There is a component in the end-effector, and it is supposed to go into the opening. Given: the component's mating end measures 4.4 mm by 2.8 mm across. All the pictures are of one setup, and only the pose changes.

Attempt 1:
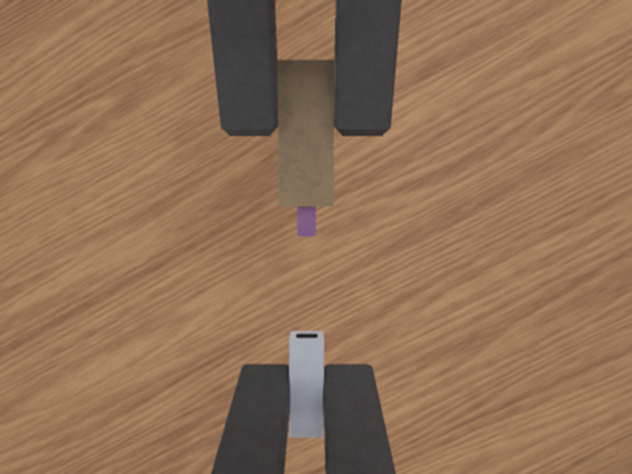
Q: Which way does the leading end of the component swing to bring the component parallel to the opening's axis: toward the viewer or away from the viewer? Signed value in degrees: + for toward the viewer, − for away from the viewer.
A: 0
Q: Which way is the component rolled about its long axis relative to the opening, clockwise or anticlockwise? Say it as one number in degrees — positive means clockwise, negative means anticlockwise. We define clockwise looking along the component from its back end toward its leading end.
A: 0
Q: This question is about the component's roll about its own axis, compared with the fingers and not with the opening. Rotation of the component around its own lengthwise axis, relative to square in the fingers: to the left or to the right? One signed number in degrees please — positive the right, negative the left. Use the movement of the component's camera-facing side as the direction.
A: 0
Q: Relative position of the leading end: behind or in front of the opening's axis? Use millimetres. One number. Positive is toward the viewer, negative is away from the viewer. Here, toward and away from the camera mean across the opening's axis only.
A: 0.0
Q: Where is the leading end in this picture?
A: (306, 235)
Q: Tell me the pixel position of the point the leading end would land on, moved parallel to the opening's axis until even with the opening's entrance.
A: (306, 335)

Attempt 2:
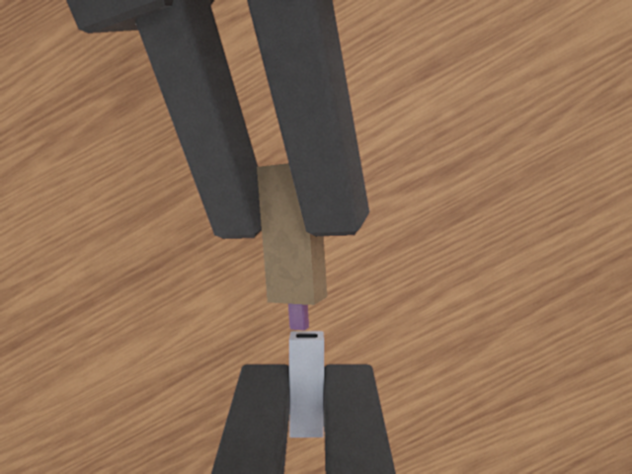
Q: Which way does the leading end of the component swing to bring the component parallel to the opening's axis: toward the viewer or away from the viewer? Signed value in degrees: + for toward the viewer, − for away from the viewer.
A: 0
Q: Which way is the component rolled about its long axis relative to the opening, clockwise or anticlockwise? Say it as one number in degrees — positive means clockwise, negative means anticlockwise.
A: 24
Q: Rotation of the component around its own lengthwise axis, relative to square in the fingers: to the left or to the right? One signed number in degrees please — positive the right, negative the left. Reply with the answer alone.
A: 0
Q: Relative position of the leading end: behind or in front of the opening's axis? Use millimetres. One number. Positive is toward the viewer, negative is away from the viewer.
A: -0.2
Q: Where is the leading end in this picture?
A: (299, 328)
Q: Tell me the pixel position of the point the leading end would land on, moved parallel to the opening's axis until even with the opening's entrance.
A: (299, 335)

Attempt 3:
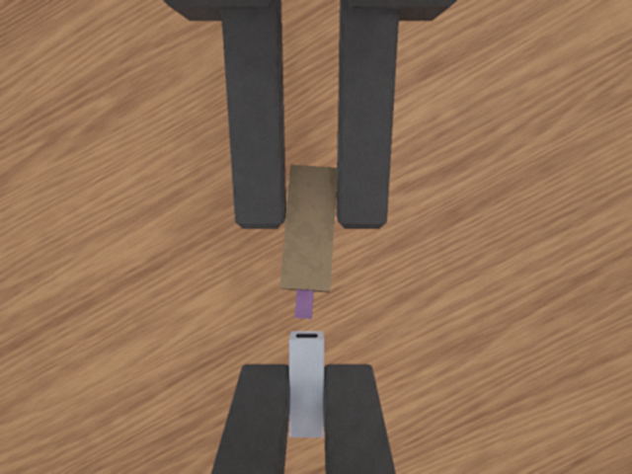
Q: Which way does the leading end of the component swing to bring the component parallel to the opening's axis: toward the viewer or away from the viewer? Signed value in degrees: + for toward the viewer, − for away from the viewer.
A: -16
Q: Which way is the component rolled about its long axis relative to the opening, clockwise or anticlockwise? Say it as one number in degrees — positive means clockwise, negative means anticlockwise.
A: 0
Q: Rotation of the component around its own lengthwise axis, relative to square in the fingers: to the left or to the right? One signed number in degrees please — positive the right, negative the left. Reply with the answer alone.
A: 1
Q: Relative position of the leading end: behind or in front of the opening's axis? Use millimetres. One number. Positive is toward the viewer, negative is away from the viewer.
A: -3.9
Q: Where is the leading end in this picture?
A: (303, 318)
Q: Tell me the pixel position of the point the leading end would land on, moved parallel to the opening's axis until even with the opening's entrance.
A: (303, 330)

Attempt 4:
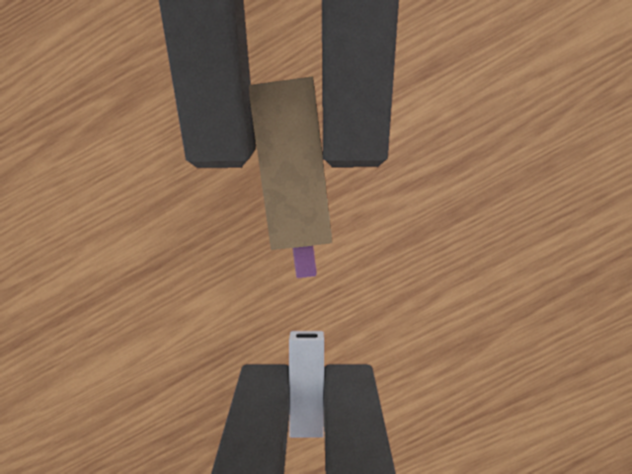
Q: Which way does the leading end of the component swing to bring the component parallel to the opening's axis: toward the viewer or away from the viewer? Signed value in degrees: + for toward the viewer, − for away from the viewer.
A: 4
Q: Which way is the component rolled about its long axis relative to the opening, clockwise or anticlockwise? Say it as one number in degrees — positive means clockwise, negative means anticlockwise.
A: 2
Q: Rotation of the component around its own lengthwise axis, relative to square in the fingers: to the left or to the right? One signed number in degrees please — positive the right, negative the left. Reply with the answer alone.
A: 0
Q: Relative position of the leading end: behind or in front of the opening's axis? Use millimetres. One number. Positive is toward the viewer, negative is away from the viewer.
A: 10.1
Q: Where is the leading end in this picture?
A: (306, 275)
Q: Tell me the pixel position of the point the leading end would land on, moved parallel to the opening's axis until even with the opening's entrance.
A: (306, 350)

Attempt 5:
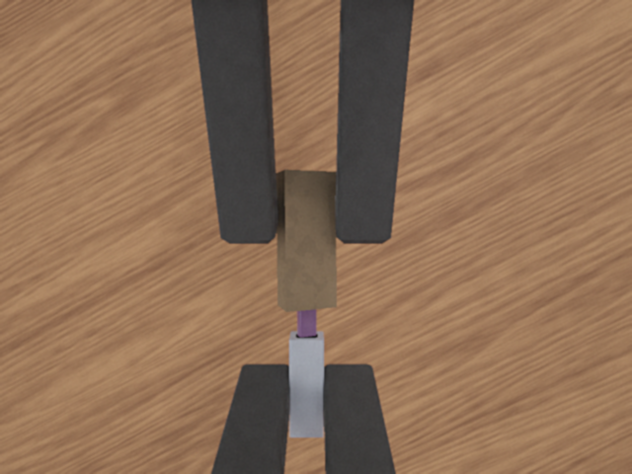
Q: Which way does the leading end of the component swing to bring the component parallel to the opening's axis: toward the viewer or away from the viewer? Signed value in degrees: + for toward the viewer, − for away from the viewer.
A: -1
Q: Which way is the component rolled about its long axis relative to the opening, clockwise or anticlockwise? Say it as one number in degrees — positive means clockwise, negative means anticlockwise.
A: -21
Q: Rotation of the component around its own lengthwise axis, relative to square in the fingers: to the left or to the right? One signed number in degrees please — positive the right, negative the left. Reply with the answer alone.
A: 21
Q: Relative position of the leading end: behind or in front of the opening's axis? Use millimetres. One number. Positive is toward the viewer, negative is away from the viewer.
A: 0.0
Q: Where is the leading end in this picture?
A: (306, 334)
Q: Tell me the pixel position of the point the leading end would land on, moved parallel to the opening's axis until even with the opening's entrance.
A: (306, 335)

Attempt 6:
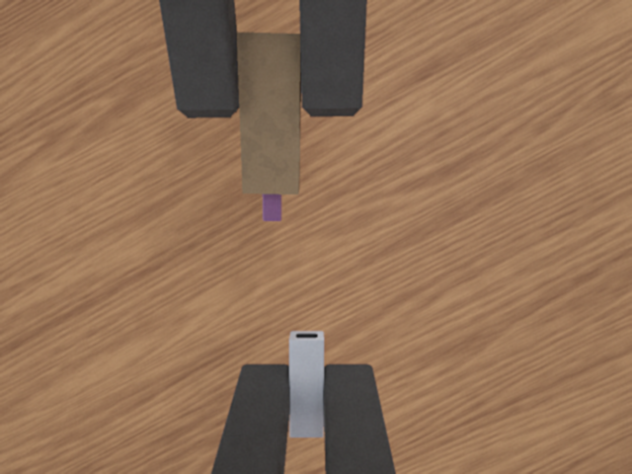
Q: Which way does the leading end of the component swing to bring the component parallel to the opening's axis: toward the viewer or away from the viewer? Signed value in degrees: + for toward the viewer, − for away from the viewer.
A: 14
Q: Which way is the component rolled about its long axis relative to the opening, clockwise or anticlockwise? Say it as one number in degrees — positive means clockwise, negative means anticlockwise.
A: 0
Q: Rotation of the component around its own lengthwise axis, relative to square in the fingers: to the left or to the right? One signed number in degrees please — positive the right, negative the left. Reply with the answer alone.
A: 0
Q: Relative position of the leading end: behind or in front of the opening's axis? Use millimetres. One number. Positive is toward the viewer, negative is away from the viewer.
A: -0.6
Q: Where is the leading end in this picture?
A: (272, 219)
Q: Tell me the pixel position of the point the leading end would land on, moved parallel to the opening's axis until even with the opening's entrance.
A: (273, 335)

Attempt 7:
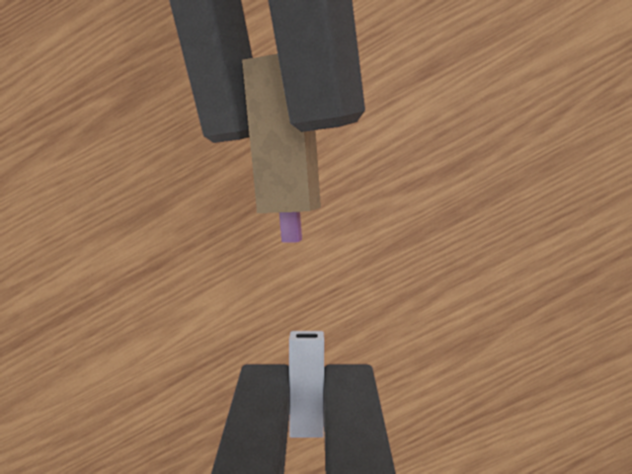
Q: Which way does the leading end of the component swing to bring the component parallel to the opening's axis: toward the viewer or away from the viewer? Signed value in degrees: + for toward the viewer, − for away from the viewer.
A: 4
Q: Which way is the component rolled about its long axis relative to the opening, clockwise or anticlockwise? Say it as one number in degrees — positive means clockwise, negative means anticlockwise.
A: 19
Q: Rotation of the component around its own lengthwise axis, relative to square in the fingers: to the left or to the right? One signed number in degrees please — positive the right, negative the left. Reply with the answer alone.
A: 17
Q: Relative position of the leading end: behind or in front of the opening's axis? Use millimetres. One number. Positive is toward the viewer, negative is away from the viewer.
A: 3.9
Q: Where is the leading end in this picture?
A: (292, 241)
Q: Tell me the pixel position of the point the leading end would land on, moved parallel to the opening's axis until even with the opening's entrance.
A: (292, 341)

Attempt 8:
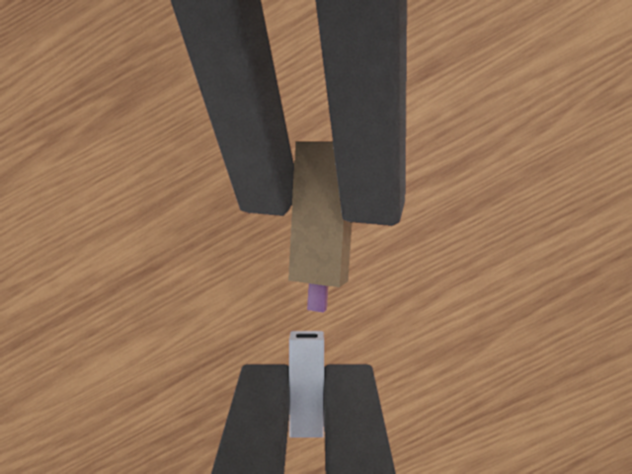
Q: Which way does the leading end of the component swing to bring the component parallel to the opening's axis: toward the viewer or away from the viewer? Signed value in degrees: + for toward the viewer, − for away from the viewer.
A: 1
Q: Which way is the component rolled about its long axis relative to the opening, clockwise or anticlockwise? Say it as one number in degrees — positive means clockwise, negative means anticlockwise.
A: 20
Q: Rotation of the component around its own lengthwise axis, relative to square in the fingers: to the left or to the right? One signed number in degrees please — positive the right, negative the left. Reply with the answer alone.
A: -1
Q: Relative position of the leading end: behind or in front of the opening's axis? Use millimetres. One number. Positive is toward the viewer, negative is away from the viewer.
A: 0.7
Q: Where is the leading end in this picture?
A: (317, 310)
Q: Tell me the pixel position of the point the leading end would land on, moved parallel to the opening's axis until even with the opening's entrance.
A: (317, 336)
